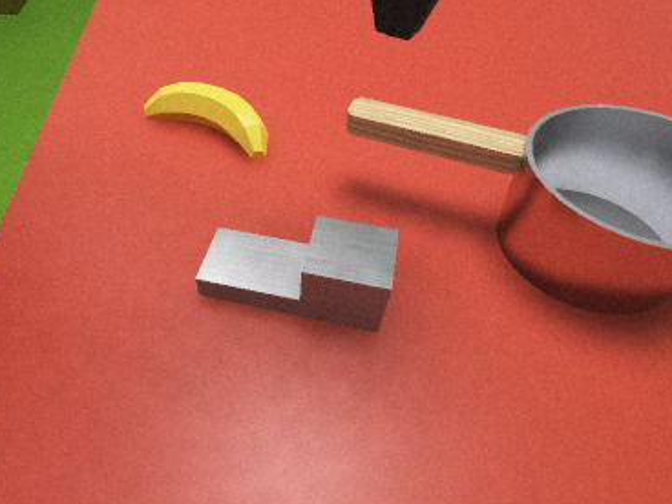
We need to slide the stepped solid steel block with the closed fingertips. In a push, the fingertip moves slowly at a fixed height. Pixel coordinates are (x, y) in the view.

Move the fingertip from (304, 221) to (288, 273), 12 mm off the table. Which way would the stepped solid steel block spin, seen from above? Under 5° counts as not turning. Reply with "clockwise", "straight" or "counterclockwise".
counterclockwise
